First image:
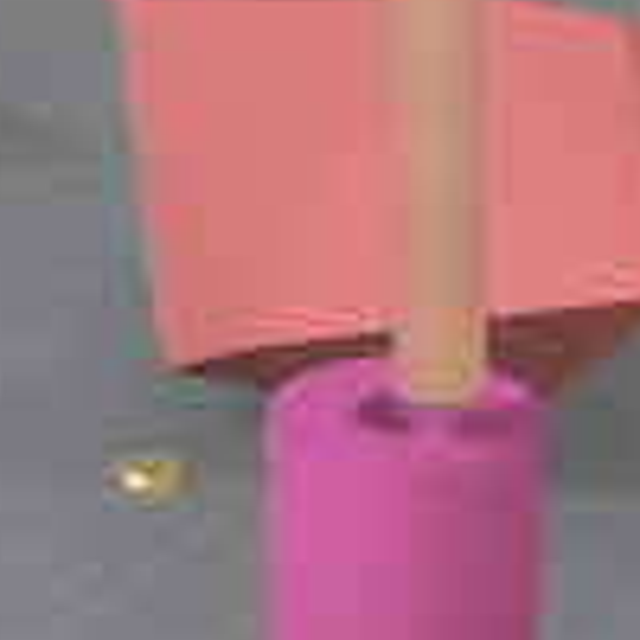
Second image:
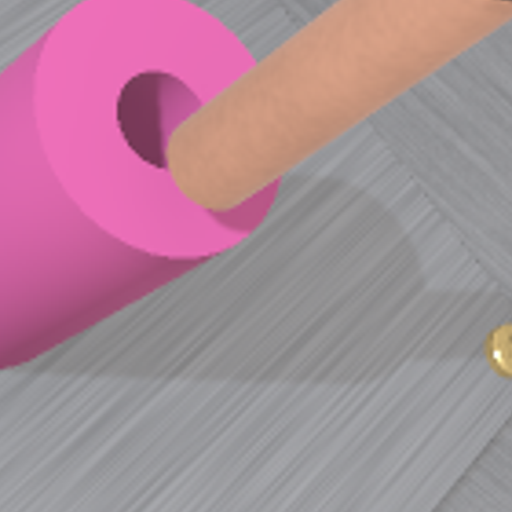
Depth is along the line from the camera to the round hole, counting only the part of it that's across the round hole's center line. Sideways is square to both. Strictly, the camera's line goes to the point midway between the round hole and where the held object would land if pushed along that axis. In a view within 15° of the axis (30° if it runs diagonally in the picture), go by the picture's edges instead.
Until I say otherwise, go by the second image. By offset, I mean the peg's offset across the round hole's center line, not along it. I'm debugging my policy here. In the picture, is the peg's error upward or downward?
Downward
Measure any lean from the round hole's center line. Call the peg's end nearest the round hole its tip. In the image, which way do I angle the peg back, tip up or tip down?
Tip up
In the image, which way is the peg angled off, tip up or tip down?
Tip down
